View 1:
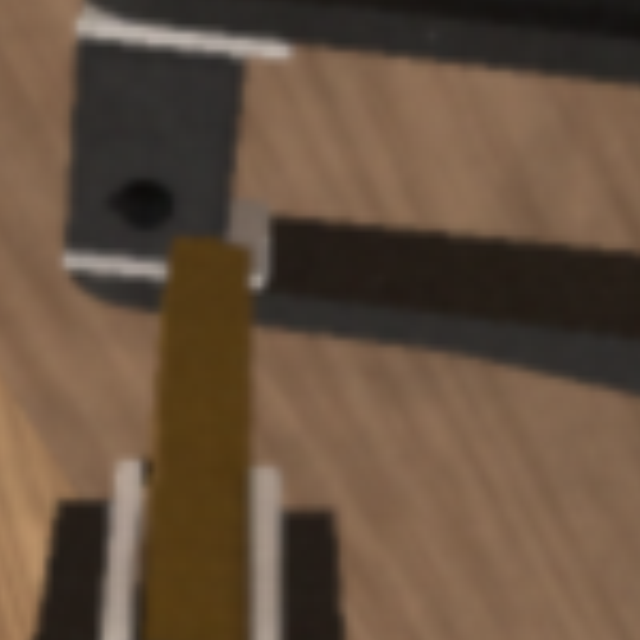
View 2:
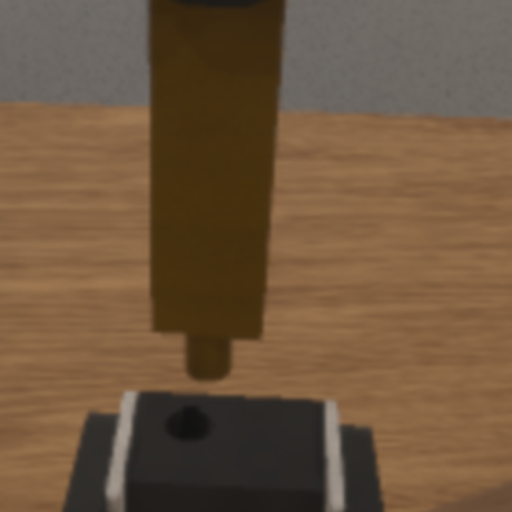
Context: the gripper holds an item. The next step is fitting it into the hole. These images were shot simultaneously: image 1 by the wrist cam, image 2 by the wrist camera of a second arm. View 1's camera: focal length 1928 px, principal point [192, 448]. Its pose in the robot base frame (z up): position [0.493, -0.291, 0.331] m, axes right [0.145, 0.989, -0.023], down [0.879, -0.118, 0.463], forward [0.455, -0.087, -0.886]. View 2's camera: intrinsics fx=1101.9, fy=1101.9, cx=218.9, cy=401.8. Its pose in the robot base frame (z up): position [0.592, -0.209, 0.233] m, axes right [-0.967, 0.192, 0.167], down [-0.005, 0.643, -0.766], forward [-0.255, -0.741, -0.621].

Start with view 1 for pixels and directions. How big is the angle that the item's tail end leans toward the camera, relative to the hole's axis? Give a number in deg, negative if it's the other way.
0
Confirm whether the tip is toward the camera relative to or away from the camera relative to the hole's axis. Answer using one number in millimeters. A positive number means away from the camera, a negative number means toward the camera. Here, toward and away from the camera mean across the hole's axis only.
-2.2
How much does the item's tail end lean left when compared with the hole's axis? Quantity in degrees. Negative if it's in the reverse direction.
0
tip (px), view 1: [205, 258]
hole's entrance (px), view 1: [144, 204]
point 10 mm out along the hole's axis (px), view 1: [140, 253]
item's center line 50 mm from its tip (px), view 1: [192, 589]
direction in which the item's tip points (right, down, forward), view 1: [0.03, -0.58, 0.82]
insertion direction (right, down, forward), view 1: [0.03, -0.58, 0.82]
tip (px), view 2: [207, 368]
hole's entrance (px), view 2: [188, 425]
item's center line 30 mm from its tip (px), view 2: [215, 119]
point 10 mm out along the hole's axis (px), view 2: [190, 361]
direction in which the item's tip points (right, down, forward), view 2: [-0.03, 0.77, 0.63]
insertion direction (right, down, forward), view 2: [-0.03, 0.77, 0.63]
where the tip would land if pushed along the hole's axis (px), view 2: [204, 460]
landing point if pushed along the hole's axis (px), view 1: [208, 190]
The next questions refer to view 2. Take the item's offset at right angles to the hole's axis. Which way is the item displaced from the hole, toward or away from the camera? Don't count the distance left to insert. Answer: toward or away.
toward
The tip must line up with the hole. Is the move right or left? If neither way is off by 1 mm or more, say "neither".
left
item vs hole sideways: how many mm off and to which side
2.1 mm, right
